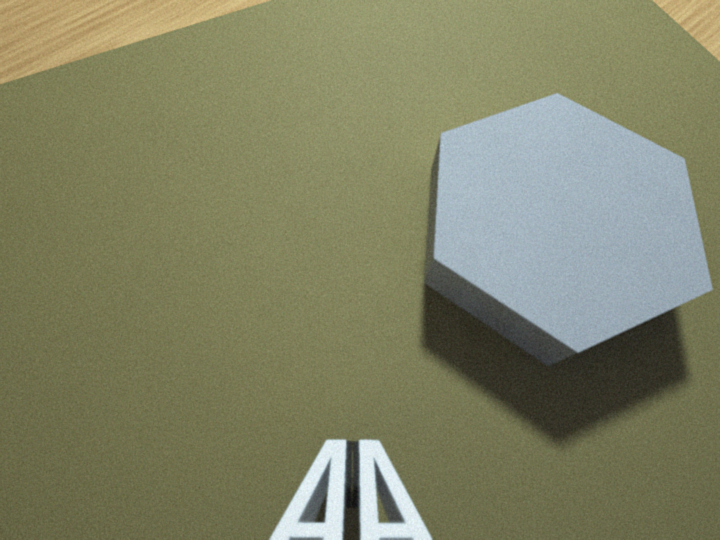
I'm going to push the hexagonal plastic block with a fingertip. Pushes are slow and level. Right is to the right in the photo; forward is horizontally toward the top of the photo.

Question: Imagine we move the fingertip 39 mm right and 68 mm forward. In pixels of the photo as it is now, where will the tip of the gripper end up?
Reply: [483, 206]

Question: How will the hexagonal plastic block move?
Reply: It slides, and turns clockwise by about 20° (seen from above).

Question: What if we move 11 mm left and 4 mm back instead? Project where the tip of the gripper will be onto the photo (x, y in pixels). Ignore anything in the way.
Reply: [303, 468]
